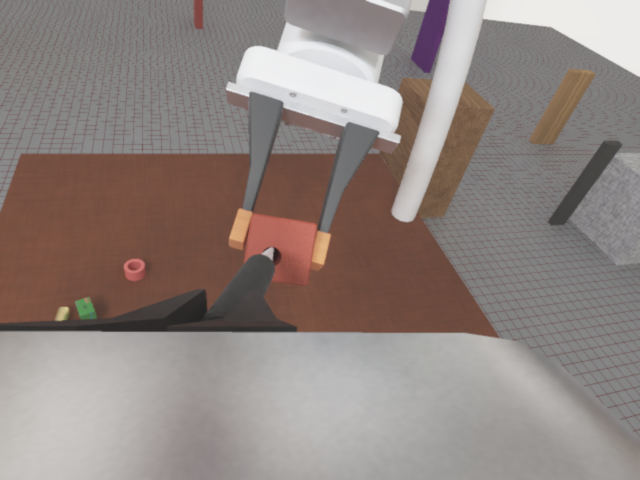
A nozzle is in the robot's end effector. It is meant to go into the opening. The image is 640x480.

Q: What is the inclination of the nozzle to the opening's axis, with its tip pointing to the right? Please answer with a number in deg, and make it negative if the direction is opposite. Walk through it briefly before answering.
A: Tip at (271, 249)
50 mm back along its center line: (256, 274)
If it were straight, that would be at (274, 252)
The difference has a component of 18.3 px to the left
At about 2.31 px/mm, that's 18.3 / 2.31 = 7.9 mm
Its tail end leans asin(7.9 / 50) = 9° that way, so its tip points to the right
=> 9

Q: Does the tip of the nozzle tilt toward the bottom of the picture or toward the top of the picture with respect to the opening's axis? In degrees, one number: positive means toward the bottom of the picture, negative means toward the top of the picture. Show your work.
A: Tip at (271, 249)
50 mm back along its center line: (256, 274)
If it were straight, that would be at (274, 252)
The difference has a component of 21.6 px toward the bottom of the picture
At about 2.29 px/mm, that's 21.6 / 2.29 = 9.4 mm
Its tail end leans asin(9.4 / 50) = 11° that way, so its tip points toward the top of the picture
=> -11

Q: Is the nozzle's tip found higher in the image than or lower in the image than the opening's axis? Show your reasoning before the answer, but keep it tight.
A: Tip at (271, 249), opening at (271, 256)
Gap along the axis ≈ 3.1 mm
Pushed straight in, it lands at (271, 248)
Its miss has a component of 7.9 px toward the top of the picture
Scale that way ≈ 1.8 px/mm
Offset = 7.9 / 1.8 = 4.4 mm
=> higher

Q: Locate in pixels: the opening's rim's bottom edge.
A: (271, 266)

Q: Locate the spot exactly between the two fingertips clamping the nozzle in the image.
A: (229, 314)

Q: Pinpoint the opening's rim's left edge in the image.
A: (261, 256)

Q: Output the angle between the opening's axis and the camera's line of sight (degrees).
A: 3

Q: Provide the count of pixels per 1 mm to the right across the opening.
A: 1.8
